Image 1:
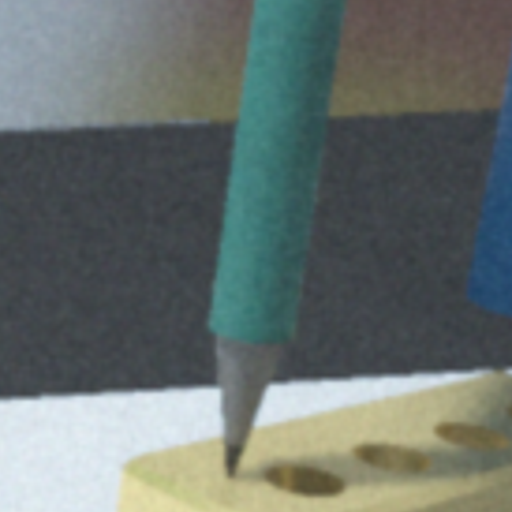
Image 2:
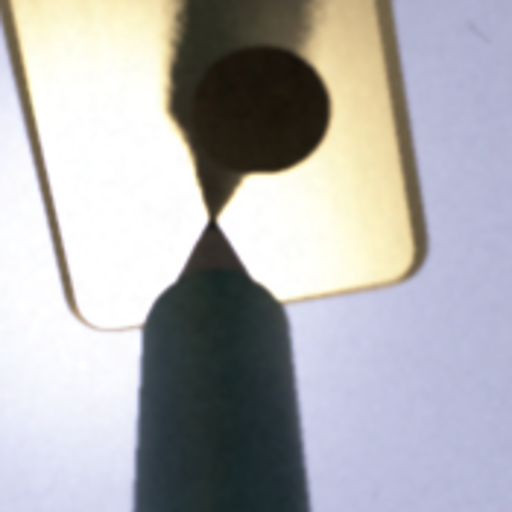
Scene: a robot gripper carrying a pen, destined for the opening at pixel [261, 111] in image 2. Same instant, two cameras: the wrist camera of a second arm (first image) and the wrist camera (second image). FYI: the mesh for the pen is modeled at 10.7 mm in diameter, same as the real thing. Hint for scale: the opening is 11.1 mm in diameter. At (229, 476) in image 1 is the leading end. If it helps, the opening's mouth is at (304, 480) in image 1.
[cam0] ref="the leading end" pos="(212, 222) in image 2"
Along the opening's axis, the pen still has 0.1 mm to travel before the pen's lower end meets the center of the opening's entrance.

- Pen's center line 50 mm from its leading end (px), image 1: (286, 93)
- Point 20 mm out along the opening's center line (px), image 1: (328, 336)
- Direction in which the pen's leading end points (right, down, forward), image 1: [-0.10, 0.93, 0.36]
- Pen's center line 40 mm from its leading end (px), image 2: (220, 485)
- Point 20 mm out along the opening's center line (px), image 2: (272, 211)
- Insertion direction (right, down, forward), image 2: [-0.02, -0.33, 0.95]
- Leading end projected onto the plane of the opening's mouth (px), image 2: (212, 221)
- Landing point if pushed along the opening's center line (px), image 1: (229, 477)

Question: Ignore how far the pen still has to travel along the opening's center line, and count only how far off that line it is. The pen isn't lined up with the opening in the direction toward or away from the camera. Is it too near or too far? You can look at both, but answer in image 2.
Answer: Too far

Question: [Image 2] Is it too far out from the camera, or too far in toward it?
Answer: Too far out from the camera, 9 mm.

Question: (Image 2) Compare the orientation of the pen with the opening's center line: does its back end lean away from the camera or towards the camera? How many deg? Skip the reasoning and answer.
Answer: 0°

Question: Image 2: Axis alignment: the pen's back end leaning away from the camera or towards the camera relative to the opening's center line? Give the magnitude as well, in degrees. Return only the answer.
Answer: 0°
